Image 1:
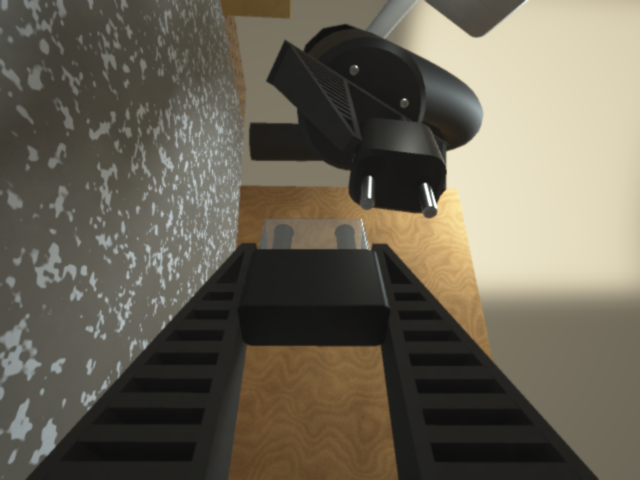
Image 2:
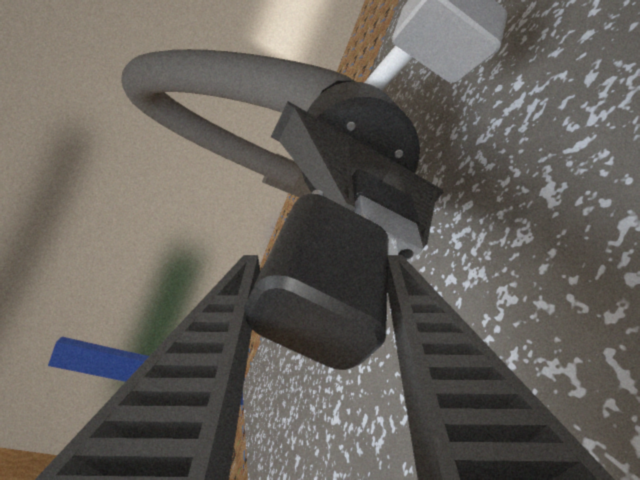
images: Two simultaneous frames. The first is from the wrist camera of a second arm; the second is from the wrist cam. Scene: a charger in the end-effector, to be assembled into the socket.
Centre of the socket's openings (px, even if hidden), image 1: (314, 232)
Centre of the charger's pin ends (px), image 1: (398, 208)
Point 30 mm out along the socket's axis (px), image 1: (314, 188)
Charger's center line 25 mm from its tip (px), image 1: (394, 174)
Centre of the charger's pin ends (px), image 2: (341, 206)
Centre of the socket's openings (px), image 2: (386, 245)
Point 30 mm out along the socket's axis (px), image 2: (395, 305)
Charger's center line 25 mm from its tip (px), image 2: (331, 248)
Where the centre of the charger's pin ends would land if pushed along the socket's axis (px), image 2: (341, 204)
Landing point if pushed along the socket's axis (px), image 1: (399, 211)
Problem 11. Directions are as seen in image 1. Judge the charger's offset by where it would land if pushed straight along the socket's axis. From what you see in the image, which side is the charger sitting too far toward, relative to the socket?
The right
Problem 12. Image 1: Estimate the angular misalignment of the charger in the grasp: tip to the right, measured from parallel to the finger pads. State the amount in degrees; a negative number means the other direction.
-10
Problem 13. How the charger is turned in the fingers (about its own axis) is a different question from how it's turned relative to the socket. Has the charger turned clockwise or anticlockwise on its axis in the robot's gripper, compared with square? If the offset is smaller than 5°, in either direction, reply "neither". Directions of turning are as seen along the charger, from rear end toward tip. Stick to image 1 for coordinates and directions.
Clockwise
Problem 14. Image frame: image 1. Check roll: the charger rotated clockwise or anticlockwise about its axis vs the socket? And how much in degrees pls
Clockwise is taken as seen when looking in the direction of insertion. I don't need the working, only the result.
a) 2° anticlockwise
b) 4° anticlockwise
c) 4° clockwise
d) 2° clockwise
b
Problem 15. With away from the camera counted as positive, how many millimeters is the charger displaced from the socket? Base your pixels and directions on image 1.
-1.7 mm
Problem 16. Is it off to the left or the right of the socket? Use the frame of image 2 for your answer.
left
